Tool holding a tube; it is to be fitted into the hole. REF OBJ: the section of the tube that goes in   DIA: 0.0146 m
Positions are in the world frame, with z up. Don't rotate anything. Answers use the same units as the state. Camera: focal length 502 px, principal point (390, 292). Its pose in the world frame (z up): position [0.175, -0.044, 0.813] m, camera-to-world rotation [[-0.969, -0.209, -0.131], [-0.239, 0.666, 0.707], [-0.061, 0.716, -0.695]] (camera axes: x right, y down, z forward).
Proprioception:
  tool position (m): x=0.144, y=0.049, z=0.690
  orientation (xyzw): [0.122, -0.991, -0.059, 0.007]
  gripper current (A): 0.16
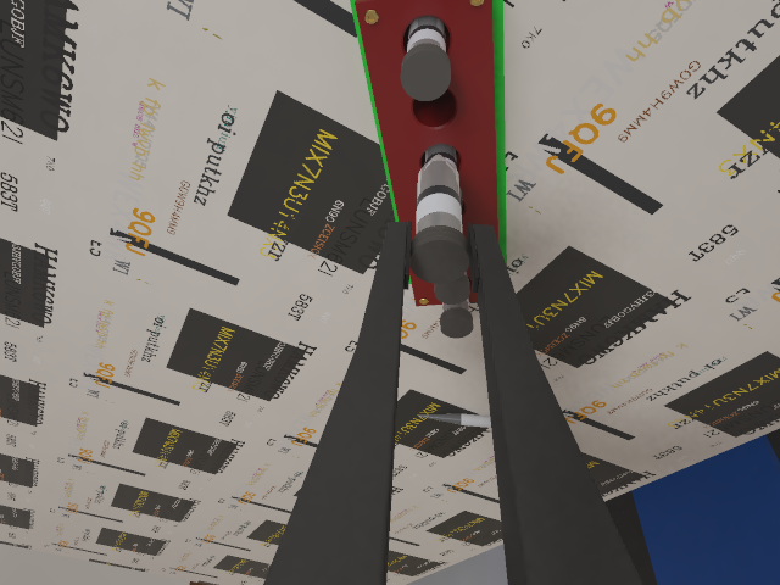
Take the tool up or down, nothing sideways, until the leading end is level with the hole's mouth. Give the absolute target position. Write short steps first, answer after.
Now at x=0.144, y=0.049, z=0.690
Move by x=0.000, y=0.000, z=-0.039
x: 0.144 + 0.000 = 0.144
y: 0.049 + 0.000 = 0.049
z: 0.690 - 0.039 = 0.651
Answer: x=0.144, y=0.049, z=0.651
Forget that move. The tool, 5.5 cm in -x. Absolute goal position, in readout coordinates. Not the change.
x=0.089, y=0.049, z=0.690
